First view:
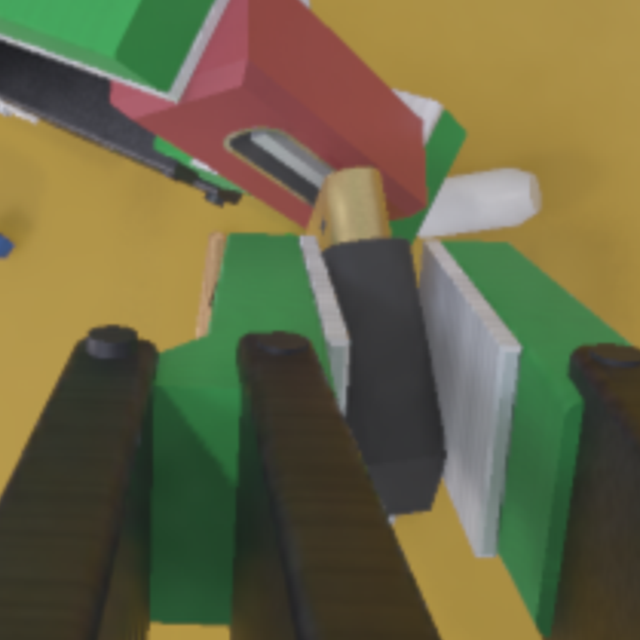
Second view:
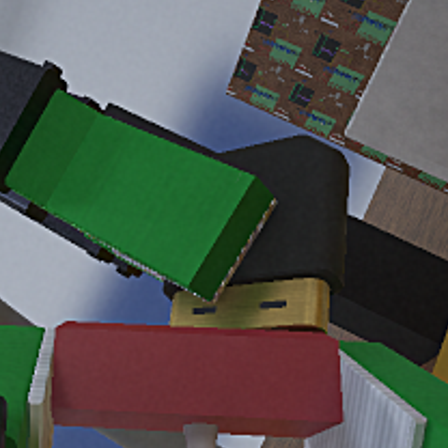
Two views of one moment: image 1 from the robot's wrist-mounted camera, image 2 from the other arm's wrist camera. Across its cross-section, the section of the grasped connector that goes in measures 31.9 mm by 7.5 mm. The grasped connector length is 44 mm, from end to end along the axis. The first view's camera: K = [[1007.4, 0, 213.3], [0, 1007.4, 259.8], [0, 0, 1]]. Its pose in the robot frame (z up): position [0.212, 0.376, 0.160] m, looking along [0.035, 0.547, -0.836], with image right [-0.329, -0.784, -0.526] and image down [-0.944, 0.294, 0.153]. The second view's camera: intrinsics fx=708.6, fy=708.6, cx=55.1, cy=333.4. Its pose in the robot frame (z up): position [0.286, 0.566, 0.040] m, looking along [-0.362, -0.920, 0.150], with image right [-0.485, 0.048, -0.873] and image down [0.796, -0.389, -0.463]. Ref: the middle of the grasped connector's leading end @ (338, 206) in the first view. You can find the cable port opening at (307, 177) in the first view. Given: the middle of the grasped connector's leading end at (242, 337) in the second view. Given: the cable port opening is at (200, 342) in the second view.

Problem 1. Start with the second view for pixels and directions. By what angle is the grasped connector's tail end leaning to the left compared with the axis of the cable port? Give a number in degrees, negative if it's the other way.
-7
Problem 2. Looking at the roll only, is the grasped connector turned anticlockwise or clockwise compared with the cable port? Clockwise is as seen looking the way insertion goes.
Clockwise
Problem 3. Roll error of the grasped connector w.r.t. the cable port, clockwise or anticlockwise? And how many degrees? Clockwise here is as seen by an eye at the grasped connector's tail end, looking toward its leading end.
35° clockwise
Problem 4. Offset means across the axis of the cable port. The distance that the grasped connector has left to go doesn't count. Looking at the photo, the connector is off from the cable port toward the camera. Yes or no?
No
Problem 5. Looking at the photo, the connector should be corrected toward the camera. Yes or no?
Yes
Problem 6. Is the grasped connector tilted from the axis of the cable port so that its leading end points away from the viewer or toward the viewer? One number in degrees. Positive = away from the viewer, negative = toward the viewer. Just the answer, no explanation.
-6
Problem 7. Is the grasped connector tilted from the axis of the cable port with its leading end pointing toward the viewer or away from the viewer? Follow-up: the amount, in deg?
6° toward
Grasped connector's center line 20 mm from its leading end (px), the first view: (360, 342)
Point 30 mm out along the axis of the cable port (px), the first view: (307, 391)
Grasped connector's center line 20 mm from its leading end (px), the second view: (252, 248)
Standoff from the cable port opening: 1.5 mm
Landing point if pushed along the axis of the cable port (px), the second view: (242, 344)
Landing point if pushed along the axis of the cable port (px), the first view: (338, 197)
